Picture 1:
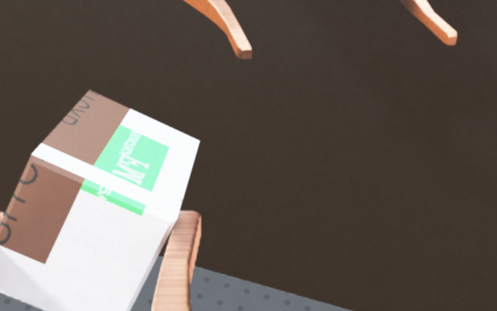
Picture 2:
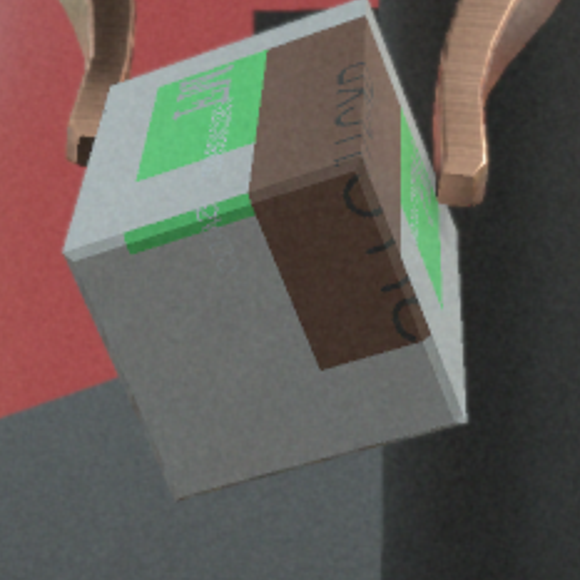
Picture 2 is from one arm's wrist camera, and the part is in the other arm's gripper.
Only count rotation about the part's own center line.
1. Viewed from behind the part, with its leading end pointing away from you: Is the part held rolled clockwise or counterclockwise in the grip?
Clockwise

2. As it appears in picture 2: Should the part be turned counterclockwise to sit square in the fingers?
No
